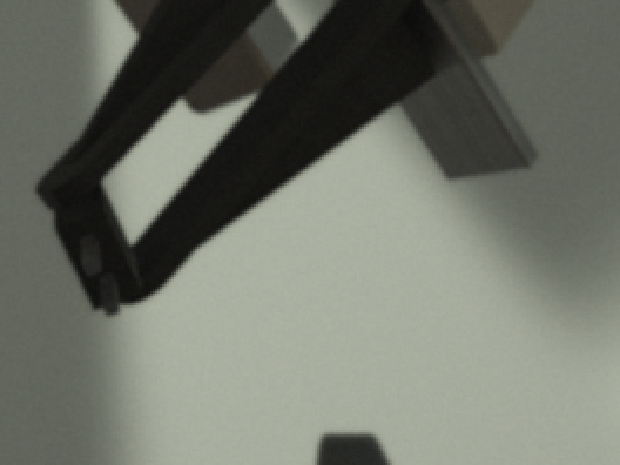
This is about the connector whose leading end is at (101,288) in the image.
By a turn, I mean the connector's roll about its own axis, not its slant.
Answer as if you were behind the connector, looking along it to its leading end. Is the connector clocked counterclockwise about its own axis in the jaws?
Yes
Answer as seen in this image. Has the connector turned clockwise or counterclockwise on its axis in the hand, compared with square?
Clockwise
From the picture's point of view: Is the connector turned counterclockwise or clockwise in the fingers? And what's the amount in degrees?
Clockwise, 11 degrees
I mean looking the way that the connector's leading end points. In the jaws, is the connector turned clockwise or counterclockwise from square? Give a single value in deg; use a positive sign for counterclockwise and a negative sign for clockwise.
11
